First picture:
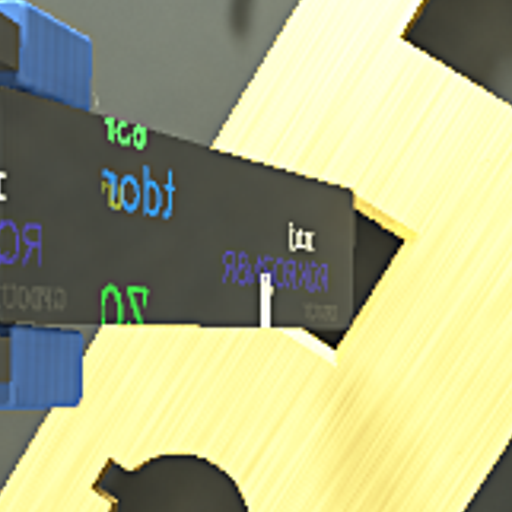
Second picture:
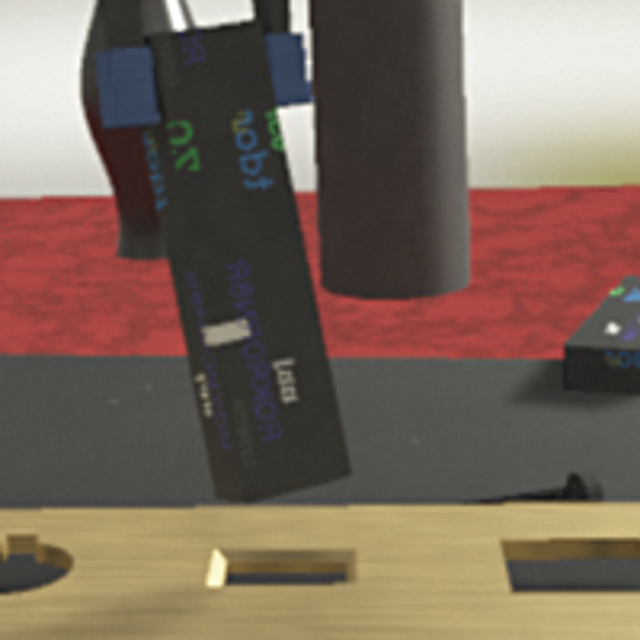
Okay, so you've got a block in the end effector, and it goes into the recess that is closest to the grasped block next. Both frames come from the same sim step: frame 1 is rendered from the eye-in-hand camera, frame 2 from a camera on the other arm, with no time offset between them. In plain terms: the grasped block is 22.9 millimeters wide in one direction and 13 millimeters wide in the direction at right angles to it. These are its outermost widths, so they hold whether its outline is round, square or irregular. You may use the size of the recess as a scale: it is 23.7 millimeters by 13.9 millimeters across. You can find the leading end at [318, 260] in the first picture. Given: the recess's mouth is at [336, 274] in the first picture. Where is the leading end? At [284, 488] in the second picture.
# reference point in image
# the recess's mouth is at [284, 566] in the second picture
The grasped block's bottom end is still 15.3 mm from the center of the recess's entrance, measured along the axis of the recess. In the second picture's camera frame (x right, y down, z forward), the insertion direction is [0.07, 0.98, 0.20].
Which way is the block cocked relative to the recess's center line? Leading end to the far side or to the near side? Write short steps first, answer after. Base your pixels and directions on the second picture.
If it were straight, the block would be seen about 70° from end-on
It's seen about 81° from end-on
Its tail end leans 81 - 70 = 11° to the far side, so its leading end points to the near side
Answer: Near side

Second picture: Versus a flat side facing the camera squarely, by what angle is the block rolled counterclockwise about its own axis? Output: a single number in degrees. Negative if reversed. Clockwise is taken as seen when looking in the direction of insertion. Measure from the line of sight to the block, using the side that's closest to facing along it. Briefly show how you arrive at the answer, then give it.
Across its leading end, its midline runs from [232, 502] to [334, 475]
Square to the camera, that would run from [227, 499] to [341, 477]
So it's rolled about 25° counterclockwise
Answer: 25

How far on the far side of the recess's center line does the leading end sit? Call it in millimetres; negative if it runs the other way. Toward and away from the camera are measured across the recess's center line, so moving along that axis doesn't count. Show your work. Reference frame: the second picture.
Leading end at [284, 488], recess at [284, 566]
Gap along the axis ≈ 15.3 mm
Pushed straight in, it lands at [287, 564]
Its miss has a component of 1.6 px to the far side
Scale that way ≈ 2.03 px/mm
Offset = 1.6 / 2.03 = 0.8 mm
Answer: 0.8

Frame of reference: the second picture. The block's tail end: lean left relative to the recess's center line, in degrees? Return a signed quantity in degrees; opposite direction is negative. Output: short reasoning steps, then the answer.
Leading end at [284, 488]
50 mm back along its center line: [231, 230]
If it were straight, that would be at [271, 229]
The difference has a component of 40.8 px left
At about 5.38 px/mm, that's 40.8 / 5.38 = 7.6 mm
Its tail end leans asin(7.6 / 50) = 9° that way, so its leading end points right
Answer: 9

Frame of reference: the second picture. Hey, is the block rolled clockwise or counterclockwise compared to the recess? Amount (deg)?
31° counterclockwise
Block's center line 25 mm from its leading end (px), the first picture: [248, 249]
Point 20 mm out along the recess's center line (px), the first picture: [315, 263]
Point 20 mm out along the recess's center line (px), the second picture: [279, 466]
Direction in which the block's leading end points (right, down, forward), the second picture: [0.20, 0.98, -0.01]
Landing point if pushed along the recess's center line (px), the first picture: [334, 269]

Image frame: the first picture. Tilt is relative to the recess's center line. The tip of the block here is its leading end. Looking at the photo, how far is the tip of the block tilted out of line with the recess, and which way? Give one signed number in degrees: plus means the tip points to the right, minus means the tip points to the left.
14°

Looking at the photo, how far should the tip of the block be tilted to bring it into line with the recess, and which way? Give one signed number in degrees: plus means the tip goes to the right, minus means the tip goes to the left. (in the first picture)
-14°
